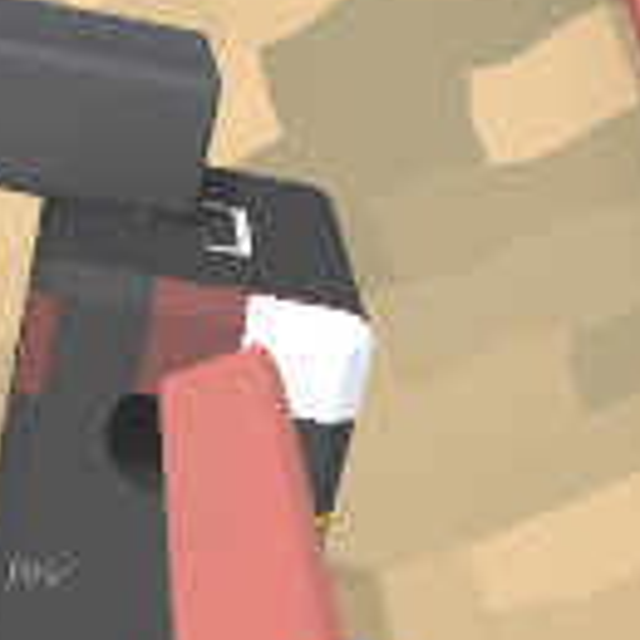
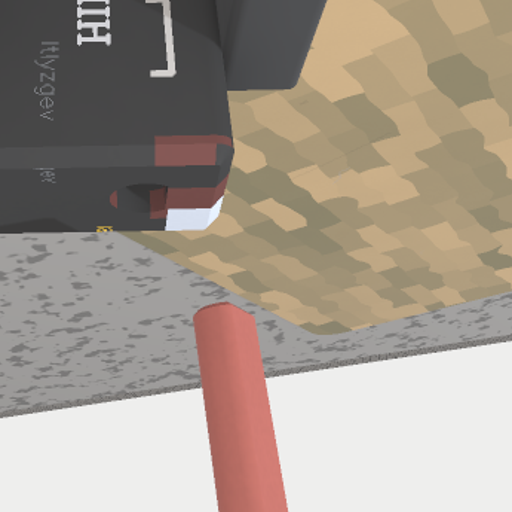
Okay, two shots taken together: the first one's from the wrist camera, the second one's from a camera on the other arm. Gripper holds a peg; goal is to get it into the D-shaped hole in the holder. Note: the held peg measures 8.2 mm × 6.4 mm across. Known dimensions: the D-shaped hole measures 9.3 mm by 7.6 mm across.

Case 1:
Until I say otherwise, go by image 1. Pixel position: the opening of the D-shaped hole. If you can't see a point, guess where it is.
(170, 437)
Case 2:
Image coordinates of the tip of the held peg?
(222, 390)
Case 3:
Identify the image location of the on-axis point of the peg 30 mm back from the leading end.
(246, 562)
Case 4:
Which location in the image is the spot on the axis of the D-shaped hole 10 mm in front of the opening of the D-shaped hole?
(172, 491)
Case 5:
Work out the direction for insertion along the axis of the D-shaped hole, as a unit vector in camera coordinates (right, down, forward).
[-0.04, -0.42, 0.91]
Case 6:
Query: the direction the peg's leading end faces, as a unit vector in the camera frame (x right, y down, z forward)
[-0.04, -0.37, 0.93]
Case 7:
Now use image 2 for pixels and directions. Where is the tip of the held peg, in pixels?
(225, 310)
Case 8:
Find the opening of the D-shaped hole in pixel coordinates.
(144, 198)
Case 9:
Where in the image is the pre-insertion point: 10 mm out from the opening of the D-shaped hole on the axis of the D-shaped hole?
(148, 274)
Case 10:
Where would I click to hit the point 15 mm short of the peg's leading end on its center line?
(246, 446)
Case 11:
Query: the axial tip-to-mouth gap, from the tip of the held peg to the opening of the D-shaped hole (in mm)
14.2 mm
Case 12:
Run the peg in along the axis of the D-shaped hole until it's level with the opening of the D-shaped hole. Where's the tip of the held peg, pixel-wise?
(213, 201)
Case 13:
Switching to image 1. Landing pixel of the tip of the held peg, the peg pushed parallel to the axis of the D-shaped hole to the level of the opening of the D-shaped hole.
(214, 320)
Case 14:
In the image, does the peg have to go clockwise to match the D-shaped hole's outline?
Yes.
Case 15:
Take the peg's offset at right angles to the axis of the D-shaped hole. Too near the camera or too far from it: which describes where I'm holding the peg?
Too near the camera.
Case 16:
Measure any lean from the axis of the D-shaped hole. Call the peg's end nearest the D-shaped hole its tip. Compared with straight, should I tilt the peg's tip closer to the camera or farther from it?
Closer to the camera.
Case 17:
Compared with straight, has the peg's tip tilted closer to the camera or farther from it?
Farther from the camera.
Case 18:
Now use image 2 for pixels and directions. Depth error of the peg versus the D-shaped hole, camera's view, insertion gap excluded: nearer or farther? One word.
farther
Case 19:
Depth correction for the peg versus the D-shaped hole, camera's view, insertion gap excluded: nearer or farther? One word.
nearer
